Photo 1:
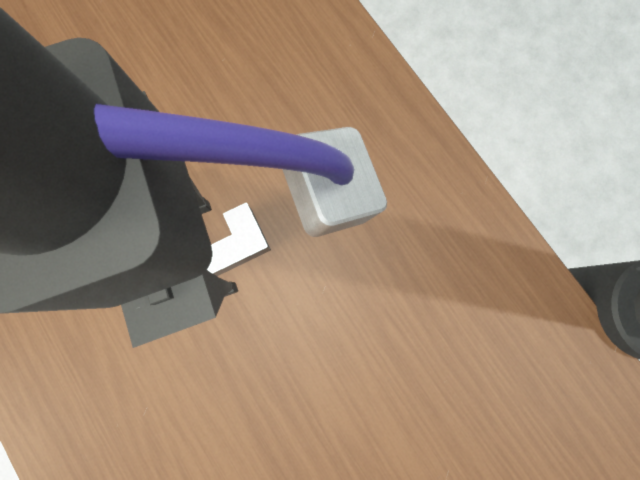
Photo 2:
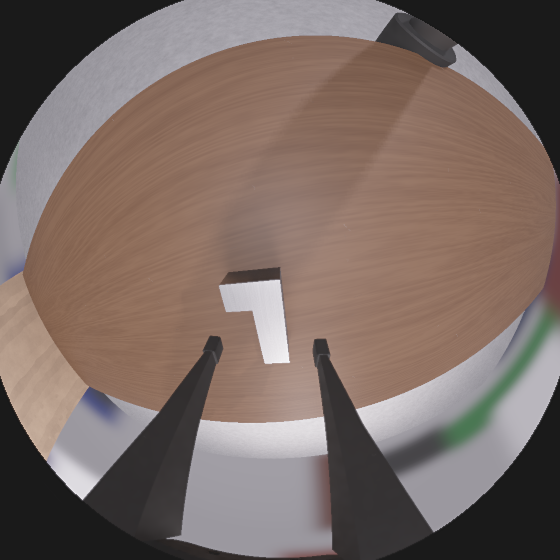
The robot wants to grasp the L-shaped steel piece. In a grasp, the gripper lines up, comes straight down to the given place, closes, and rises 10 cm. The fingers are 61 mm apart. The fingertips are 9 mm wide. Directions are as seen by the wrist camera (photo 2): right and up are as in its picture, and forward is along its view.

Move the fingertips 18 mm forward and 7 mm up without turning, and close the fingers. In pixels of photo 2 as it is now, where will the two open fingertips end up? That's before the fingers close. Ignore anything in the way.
(228, 326) and (308, 328)

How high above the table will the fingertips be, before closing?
31 mm

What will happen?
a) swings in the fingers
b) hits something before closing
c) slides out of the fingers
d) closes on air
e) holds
d

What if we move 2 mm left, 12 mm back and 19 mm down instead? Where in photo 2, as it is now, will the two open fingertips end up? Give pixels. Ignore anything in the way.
(217, 375) and (312, 379)

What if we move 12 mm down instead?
(223, 358) and (312, 361)

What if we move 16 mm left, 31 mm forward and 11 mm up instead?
(214, 318) and (287, 320)

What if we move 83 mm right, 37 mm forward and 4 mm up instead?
(330, 324) and (389, 320)

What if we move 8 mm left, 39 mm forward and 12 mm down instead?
(227, 340) and (295, 342)

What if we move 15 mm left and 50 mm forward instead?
(223, 324) and (287, 327)

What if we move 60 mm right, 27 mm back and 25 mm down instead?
(316, 398) and (404, 383)

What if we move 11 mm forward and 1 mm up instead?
(226, 336) and (310, 338)
